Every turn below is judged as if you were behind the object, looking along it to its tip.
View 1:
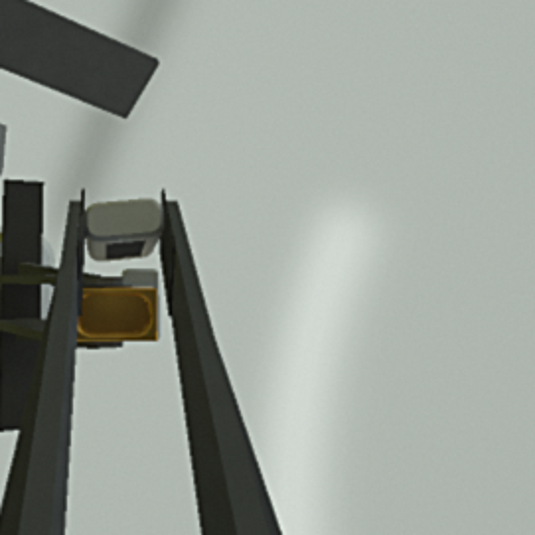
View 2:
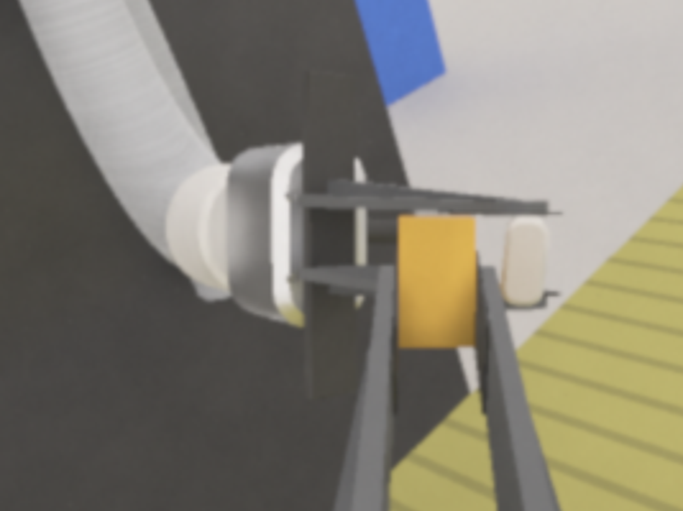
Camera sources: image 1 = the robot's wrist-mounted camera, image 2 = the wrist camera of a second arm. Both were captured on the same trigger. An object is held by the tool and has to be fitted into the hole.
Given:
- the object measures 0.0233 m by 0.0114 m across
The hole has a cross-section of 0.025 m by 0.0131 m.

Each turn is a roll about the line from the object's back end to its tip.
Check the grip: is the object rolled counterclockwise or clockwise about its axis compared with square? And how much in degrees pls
Counterclockwise, 5.5°
